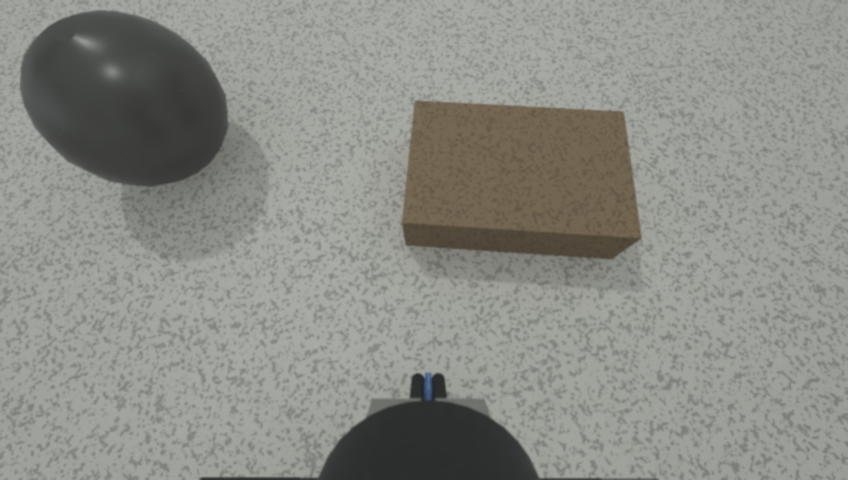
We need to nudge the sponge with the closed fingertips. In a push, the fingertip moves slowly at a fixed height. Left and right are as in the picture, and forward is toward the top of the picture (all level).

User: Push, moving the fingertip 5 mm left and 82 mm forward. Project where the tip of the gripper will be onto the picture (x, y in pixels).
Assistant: (417, 209)

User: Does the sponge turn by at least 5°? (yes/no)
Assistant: yes
